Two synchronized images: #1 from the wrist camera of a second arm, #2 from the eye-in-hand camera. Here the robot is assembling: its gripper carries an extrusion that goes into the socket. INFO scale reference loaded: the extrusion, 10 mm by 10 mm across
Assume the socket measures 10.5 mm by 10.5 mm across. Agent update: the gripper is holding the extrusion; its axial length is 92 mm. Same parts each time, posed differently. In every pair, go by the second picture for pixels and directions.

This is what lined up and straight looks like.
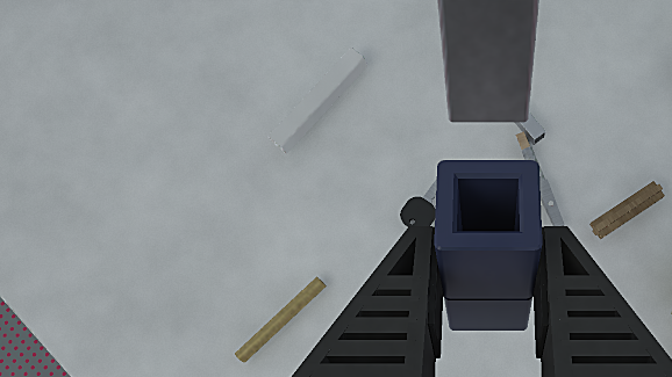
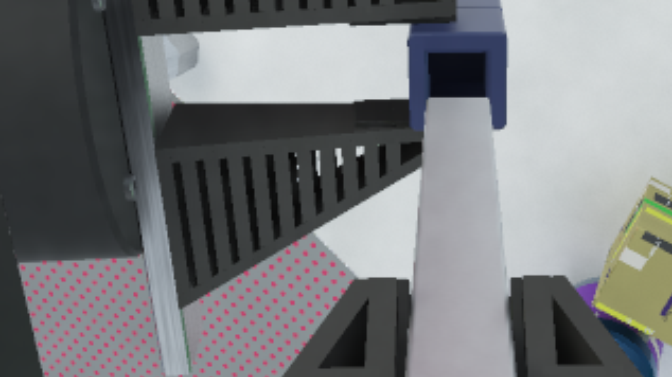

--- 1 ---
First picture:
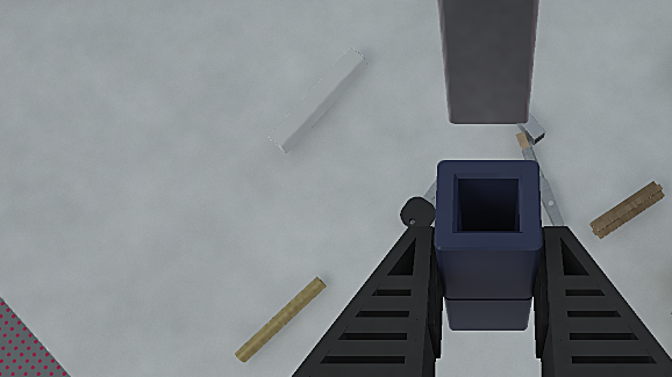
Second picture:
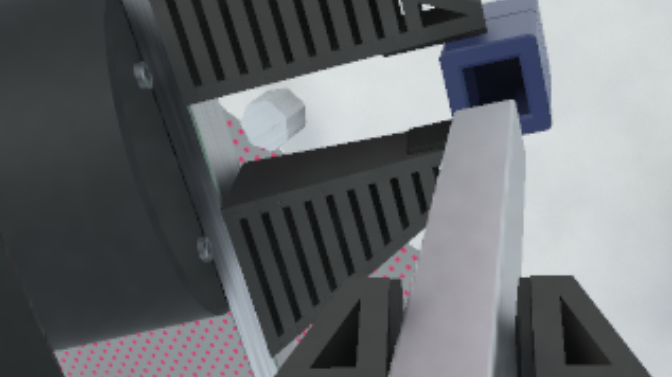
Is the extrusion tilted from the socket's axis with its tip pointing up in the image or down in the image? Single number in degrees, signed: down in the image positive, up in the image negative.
0.0
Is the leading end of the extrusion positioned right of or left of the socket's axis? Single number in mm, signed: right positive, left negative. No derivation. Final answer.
0.0
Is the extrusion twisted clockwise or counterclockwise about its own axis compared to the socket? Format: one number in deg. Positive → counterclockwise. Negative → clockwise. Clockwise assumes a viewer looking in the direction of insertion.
0.0
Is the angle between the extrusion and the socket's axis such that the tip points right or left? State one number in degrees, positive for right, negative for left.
0.0
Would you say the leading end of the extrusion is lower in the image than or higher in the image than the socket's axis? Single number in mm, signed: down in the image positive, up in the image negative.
0.0

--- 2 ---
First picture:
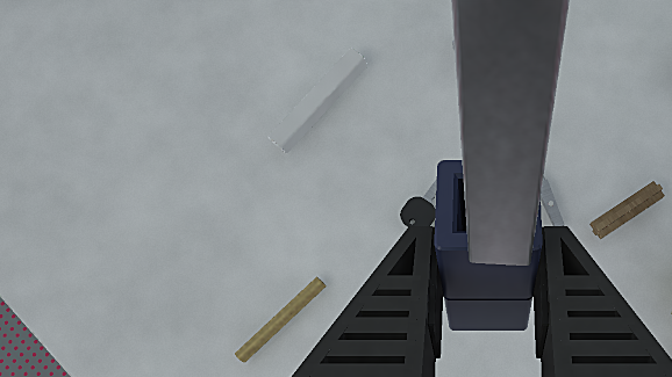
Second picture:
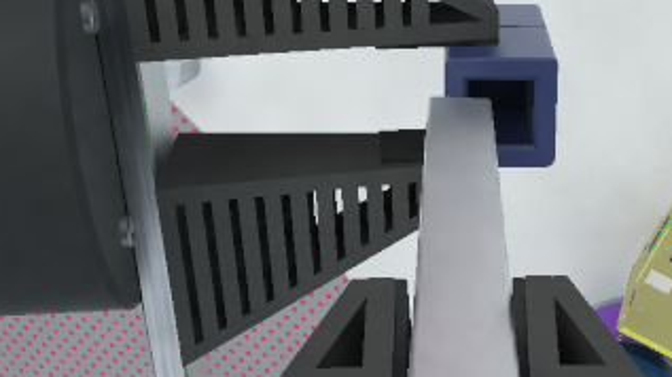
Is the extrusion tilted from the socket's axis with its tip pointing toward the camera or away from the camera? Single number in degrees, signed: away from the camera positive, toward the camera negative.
0.0
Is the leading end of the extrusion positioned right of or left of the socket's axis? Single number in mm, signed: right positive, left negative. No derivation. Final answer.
-6.8
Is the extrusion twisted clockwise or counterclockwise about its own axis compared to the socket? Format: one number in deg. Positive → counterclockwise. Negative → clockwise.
-3.6
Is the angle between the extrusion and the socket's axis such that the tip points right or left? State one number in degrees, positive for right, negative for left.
0.0
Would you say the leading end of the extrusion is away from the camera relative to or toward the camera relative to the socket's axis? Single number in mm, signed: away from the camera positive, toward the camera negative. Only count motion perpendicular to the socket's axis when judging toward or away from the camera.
1.7

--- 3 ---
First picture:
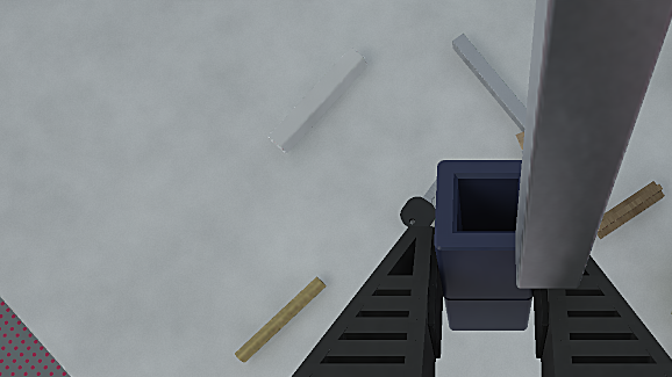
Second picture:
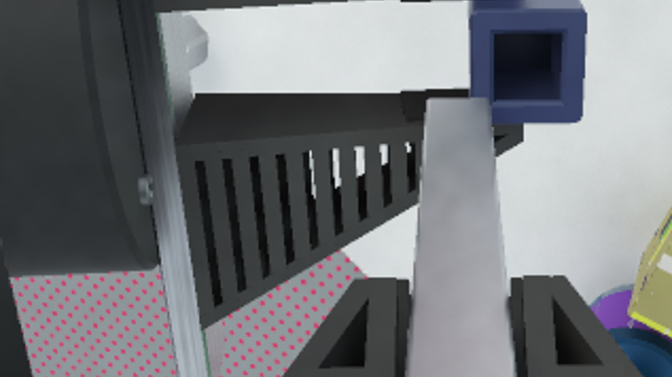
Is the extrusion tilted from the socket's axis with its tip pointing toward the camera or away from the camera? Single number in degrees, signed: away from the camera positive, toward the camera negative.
0.0
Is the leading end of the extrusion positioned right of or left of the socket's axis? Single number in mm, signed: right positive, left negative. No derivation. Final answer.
-11.9
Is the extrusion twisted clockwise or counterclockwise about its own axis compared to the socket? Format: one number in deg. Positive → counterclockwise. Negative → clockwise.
0.0
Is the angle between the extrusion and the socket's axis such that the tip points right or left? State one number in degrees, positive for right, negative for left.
0.0
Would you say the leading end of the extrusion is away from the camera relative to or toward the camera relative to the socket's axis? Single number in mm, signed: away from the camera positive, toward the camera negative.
8.2

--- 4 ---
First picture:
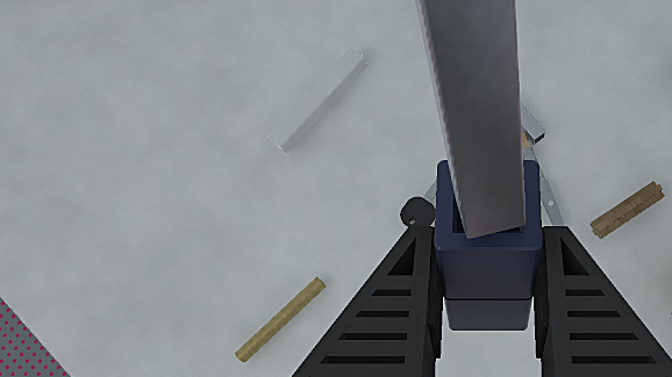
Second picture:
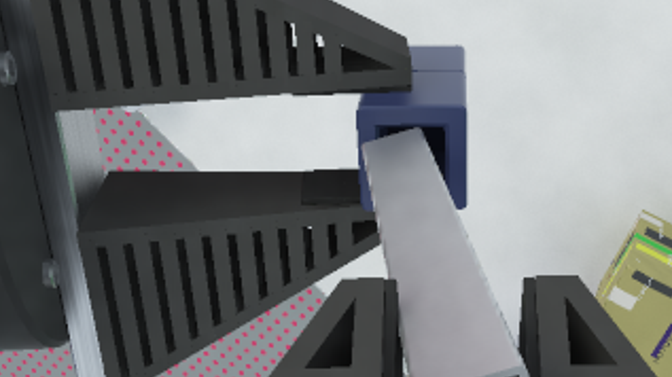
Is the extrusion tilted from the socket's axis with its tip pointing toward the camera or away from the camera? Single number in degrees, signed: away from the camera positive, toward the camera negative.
5.8
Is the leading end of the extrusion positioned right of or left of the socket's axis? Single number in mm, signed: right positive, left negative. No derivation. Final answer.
-2.1
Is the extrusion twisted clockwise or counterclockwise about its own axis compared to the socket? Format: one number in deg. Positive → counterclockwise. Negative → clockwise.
13.7
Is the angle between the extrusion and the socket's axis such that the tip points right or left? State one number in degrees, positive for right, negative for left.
-6.4
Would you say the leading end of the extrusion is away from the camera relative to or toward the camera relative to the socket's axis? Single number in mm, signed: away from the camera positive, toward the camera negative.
0.5
